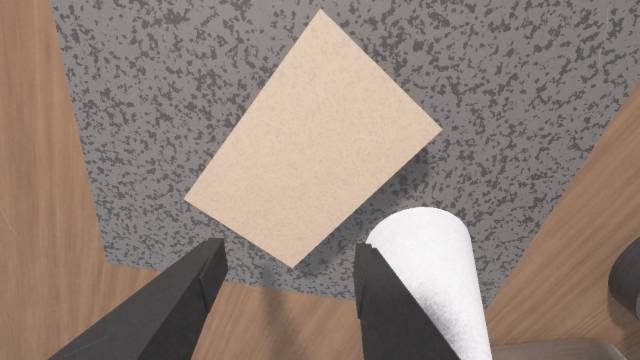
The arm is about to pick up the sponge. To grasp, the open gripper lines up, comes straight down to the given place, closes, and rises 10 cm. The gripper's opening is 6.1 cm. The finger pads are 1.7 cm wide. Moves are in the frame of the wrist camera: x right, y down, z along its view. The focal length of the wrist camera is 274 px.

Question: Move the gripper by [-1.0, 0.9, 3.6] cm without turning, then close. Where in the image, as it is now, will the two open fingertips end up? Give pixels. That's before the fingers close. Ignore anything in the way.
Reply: [230, 253] and [330, 257]

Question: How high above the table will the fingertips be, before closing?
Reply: 1.3 cm

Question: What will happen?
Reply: It slips out as the fingers close.

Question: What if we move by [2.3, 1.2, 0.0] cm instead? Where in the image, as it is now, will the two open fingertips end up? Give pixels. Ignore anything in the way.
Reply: [275, 279] and [403, 284]

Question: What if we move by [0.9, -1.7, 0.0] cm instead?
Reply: [245, 219] and [373, 224]

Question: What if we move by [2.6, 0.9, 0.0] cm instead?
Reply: [280, 274] and [409, 278]

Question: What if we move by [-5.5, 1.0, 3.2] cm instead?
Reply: [153, 256] and [255, 260]

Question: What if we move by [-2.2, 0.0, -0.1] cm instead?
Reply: [180, 255] and [308, 260]

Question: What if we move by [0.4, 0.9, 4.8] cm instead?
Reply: [258, 248] and [351, 252]

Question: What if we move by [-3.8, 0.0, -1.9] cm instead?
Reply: [117, 267] and [265, 272]
